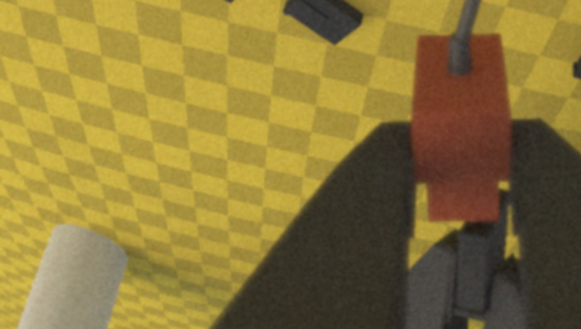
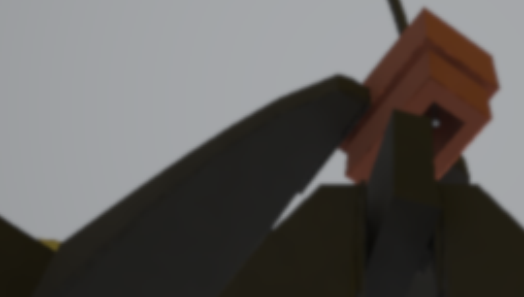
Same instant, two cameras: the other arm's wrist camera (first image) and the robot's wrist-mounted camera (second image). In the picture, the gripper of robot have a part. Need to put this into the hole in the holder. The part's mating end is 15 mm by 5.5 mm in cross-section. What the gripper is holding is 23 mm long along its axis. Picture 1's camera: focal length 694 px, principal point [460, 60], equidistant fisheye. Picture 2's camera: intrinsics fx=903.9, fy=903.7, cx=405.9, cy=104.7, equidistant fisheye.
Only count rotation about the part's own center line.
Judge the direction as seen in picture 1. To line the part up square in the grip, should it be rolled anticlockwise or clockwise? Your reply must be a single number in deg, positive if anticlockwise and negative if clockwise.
-16.9
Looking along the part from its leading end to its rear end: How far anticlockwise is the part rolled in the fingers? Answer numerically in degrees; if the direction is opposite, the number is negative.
16.9
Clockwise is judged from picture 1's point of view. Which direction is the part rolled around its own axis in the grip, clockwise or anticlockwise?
anticlockwise
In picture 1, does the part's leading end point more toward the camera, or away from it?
toward
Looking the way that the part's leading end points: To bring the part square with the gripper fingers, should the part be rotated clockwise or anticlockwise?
anticlockwise
